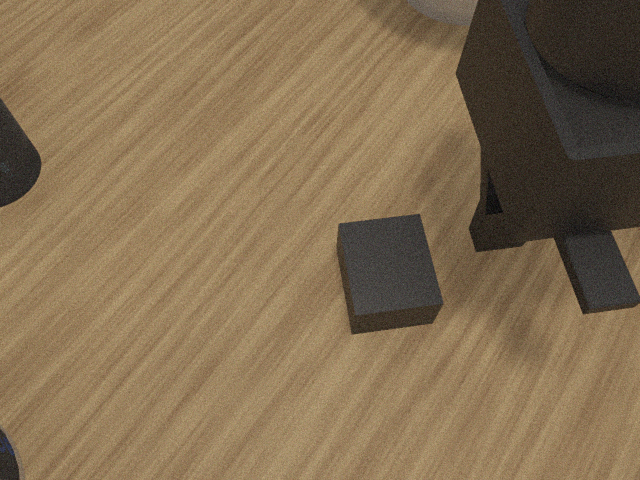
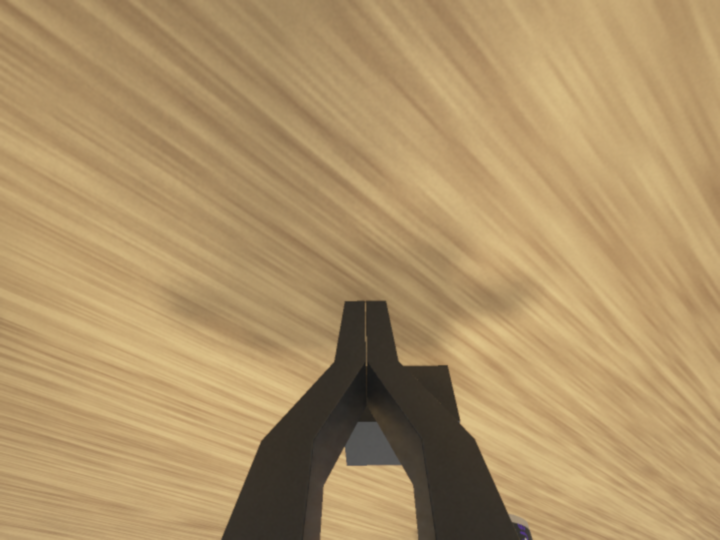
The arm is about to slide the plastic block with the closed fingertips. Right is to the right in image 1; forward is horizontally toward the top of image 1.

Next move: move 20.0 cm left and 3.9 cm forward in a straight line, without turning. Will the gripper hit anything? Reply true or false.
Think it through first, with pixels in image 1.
Path of the gripper's tip: [495, 237] to [73, 163]
Height above the table: 1.0 cm to 1.0 cm
After 2.7 cm, a finger hits the plastic block at [414, 230].
Answer: true
